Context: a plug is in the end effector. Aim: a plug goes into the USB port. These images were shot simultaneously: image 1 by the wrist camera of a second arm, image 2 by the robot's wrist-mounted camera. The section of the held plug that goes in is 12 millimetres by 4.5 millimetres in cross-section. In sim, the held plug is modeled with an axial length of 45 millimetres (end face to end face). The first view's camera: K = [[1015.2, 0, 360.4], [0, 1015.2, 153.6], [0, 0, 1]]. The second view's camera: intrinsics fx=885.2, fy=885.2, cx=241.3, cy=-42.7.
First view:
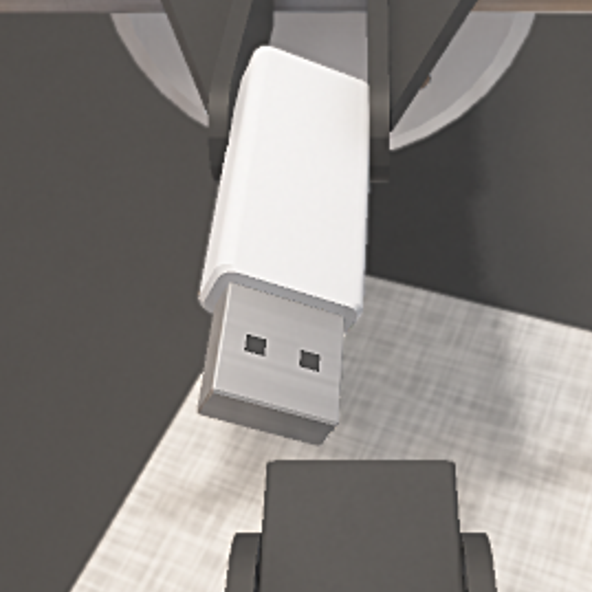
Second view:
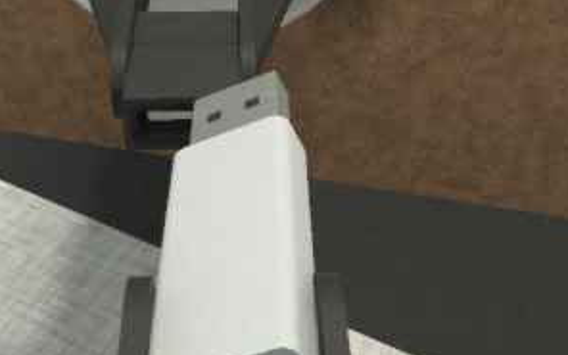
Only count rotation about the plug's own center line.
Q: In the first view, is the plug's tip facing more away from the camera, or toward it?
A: toward
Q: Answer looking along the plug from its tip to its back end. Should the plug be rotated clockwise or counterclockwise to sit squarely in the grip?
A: counterclockwise
